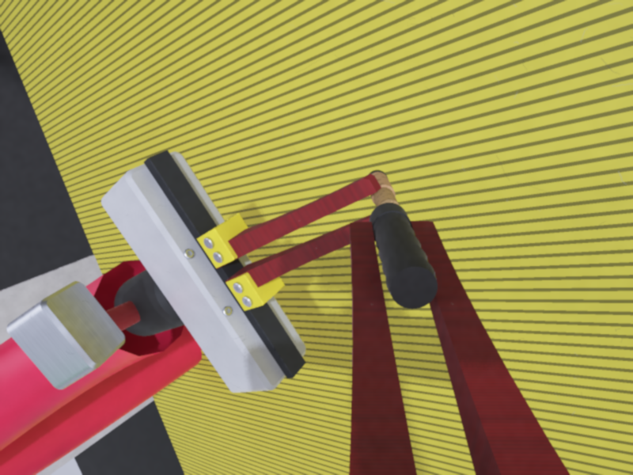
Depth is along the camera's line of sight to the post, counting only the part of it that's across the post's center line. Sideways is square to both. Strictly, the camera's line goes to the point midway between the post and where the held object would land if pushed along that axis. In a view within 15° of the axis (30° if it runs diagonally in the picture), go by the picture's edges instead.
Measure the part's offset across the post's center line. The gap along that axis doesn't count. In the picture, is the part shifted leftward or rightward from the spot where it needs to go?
It's shifted leftward.
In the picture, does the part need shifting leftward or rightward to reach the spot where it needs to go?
It needs shifting rightward.
